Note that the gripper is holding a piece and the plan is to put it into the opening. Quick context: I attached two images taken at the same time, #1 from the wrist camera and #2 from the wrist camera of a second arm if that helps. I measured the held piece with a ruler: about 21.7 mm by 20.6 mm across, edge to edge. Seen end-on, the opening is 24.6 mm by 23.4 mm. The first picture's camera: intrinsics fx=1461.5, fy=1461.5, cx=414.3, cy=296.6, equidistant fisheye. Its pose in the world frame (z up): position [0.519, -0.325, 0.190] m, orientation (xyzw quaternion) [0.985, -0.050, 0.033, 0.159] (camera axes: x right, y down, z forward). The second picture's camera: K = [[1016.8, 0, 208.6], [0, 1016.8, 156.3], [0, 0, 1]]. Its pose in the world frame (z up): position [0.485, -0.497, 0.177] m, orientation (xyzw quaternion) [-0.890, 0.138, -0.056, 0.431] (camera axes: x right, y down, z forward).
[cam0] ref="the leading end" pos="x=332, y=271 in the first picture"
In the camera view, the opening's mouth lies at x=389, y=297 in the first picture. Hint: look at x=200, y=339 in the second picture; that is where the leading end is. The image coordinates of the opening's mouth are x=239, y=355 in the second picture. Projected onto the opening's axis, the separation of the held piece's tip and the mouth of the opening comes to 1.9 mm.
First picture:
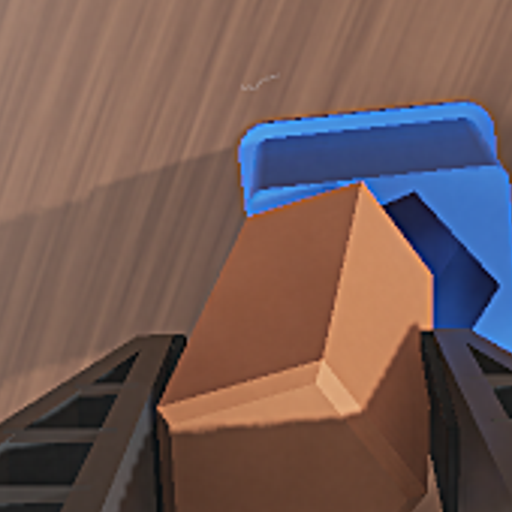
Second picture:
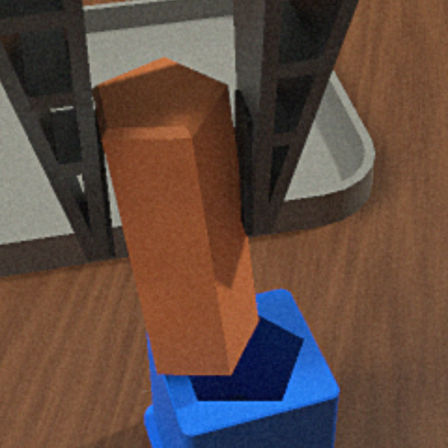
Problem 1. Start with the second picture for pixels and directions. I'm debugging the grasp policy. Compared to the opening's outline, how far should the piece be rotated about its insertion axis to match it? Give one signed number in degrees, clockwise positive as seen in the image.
-5°
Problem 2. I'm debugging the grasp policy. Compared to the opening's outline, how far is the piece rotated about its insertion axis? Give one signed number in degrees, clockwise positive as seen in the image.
5°
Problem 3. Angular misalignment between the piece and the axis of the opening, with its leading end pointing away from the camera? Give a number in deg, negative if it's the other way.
1
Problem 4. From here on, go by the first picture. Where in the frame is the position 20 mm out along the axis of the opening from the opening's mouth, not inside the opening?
x=402, y=358
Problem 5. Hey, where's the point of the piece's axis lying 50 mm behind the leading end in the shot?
x=287, y=456
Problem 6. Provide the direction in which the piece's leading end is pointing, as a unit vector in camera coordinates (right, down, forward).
[0.02, -0.32, 0.95]
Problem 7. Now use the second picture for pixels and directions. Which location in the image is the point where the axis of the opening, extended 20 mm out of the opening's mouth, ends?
x=239, y=280
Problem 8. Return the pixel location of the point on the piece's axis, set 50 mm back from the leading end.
x=161, y=132
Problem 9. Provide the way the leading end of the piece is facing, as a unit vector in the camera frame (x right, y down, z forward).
[0.12, 0.76, 0.64]
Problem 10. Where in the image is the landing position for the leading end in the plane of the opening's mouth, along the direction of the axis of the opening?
x=200, y=345
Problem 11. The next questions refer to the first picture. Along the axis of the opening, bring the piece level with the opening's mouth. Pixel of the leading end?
x=331, y=266
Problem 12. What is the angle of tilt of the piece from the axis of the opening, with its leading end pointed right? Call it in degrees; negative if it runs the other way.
6
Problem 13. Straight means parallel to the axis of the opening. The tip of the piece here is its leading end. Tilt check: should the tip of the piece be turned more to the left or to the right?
left
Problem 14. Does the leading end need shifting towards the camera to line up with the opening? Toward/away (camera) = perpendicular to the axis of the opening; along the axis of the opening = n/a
No
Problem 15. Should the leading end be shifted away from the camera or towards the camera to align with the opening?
Away
